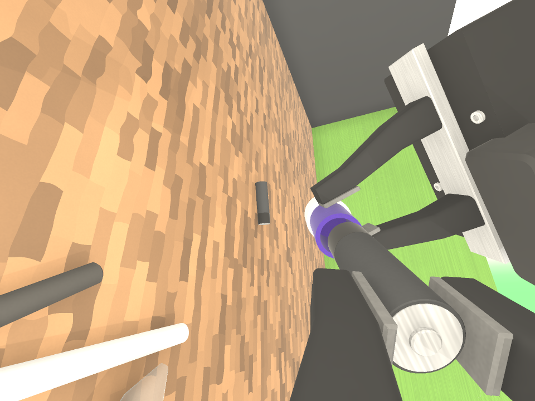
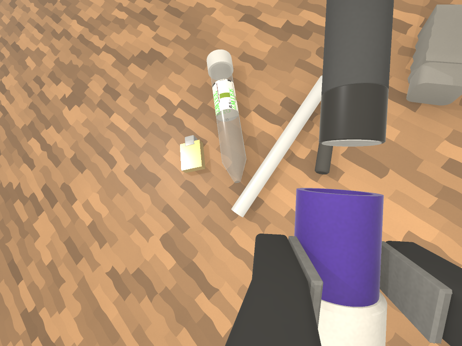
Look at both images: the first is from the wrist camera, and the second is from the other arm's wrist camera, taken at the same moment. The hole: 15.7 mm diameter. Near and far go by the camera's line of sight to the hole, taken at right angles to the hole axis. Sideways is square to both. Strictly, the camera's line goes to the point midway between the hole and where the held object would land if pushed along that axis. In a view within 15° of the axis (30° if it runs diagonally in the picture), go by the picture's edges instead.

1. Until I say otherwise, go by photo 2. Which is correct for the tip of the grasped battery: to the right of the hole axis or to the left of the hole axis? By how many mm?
Right, 2 mm

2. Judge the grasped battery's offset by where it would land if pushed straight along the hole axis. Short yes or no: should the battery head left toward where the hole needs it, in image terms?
Yes

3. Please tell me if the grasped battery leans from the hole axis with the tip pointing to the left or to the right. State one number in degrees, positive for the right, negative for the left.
-1
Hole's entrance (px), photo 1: (339, 236)
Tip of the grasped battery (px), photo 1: (347, 240)
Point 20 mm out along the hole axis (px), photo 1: (352, 256)
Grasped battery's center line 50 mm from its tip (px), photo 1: (423, 338)
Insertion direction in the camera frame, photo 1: [0.08, -0.18, 0.98]
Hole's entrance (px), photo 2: (336, 191)
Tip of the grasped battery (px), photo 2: (349, 143)
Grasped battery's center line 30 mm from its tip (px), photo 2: (356, 21)
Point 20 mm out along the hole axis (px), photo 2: (340, 112)
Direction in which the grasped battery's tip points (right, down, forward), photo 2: [-0.05, 1.00, 0.01]
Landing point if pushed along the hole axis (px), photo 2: (347, 192)
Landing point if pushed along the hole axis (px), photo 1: (340, 230)

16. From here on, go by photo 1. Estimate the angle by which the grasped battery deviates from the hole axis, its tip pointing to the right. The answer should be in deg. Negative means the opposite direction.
-1
